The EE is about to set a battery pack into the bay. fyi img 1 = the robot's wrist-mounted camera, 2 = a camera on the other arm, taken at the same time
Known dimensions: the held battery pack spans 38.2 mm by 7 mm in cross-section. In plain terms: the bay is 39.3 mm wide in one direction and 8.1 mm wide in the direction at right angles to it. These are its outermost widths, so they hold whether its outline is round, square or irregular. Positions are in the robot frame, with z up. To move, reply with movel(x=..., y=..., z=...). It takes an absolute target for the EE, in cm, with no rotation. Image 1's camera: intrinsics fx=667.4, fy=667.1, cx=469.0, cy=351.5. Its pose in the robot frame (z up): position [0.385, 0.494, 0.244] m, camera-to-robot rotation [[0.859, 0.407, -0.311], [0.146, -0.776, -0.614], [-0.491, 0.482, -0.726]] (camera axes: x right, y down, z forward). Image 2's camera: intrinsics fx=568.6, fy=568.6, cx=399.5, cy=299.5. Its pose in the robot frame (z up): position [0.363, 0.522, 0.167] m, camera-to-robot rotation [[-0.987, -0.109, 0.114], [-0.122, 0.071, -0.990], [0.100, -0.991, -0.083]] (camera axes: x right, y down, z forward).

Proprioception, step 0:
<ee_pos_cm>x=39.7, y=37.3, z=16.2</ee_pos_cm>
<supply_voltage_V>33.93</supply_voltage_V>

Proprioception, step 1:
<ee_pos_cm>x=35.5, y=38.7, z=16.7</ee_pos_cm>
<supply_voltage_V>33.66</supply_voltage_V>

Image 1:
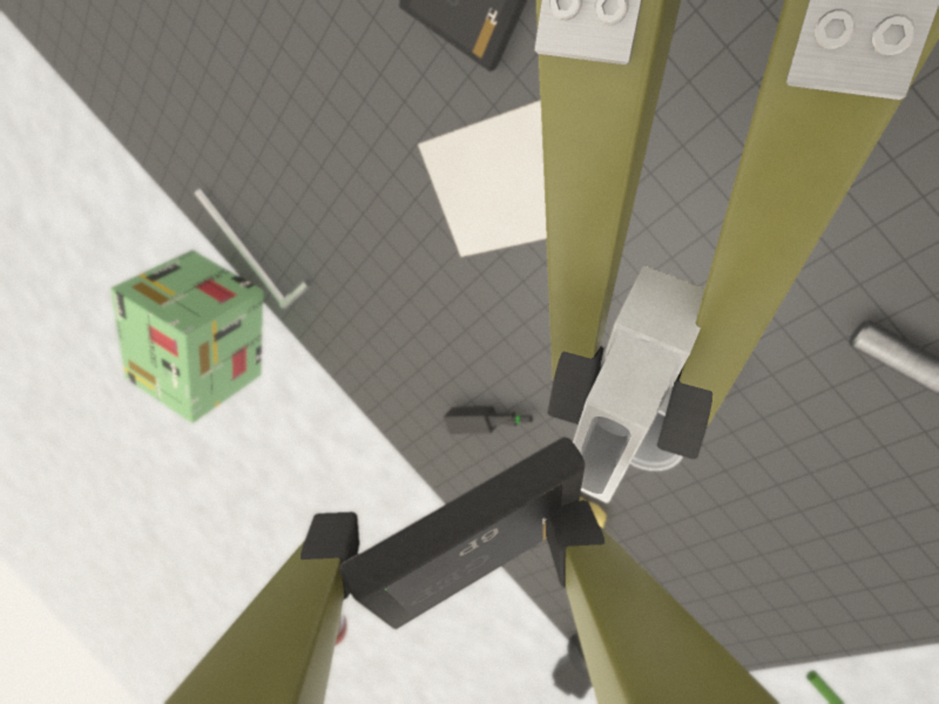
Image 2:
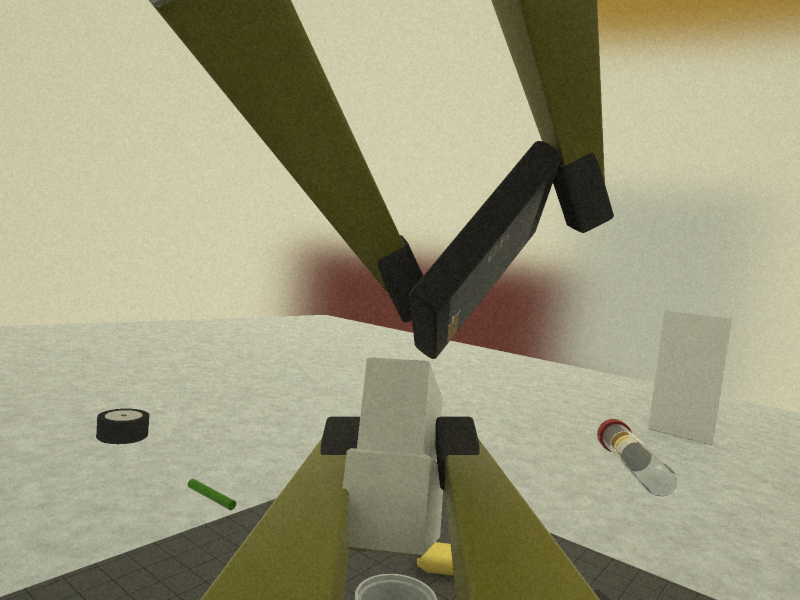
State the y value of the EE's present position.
38.7 cm

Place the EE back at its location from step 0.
movel(x=39.7, y=37.3, z=16.2)
